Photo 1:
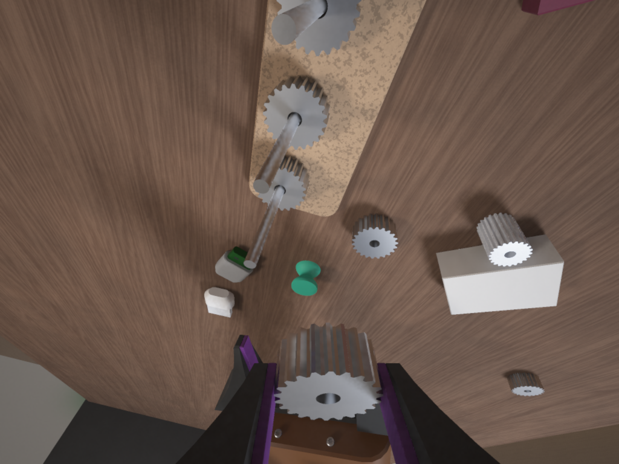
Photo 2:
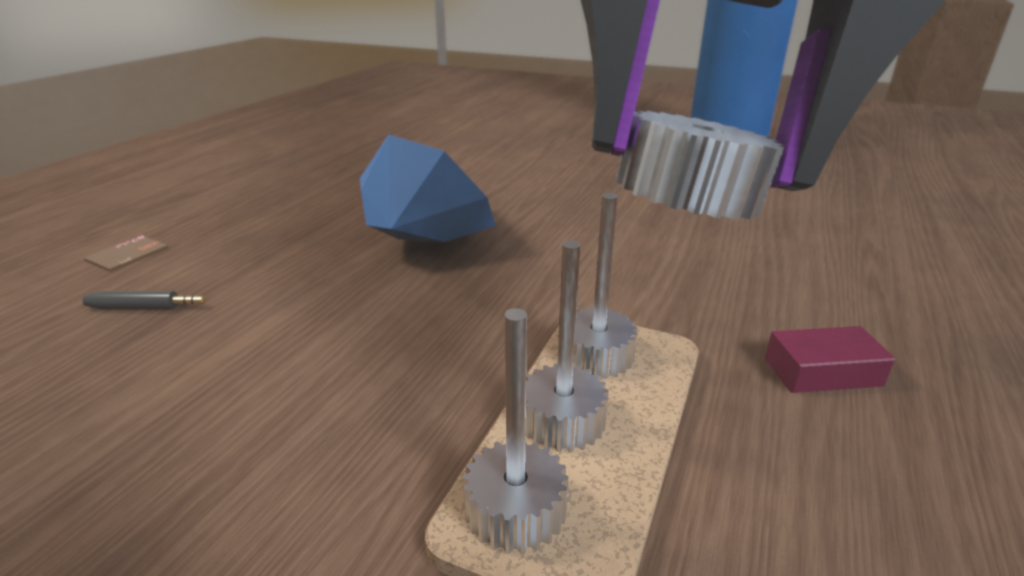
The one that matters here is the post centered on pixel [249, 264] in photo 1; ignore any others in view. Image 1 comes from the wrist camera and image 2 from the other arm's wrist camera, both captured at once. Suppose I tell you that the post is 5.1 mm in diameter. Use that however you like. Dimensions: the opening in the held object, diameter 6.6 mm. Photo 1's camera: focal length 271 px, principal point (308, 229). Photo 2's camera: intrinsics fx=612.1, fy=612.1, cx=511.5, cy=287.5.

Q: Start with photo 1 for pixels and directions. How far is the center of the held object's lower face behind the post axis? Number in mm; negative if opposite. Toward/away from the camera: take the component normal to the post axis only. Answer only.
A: -9
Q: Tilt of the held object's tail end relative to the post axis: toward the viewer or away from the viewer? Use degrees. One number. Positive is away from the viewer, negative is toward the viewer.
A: -9
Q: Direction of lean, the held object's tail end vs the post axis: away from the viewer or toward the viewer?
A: Toward
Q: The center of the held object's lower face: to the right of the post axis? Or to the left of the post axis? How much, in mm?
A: 33 mm right
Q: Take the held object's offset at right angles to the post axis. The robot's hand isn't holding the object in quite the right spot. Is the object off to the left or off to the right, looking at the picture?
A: It's off to the right.
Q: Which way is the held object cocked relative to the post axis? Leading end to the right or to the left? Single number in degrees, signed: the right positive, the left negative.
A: -7
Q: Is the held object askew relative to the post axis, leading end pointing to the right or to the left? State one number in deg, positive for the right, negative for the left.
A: -7
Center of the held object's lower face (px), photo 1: (325, 351)
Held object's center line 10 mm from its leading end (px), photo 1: (327, 385)
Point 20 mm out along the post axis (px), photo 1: (232, 308)
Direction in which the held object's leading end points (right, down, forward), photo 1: [0.00, -0.59, 0.81]
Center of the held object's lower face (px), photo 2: (686, 194)
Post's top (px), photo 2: (515, 314)
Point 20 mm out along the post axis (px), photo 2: (515, 235)
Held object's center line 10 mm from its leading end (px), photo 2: (701, 145)
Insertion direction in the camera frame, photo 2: [0.00, 0.87, 0.50]
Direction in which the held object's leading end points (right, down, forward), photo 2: [-0.17, 0.90, 0.40]
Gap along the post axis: 31 mm
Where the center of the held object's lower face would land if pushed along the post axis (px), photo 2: (667, 323)
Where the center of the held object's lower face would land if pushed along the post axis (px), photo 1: (334, 272)
